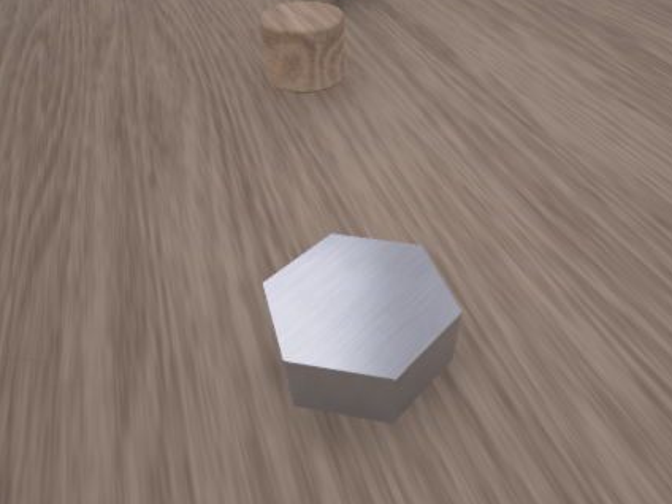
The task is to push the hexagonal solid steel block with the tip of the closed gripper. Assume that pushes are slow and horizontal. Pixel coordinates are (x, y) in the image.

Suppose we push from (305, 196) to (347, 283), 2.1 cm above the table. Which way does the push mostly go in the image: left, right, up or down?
down

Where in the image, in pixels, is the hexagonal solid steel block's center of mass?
(360, 322)

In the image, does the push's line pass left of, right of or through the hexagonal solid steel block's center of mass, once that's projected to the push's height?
Through it

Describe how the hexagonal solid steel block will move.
It slides along with almost no turn.
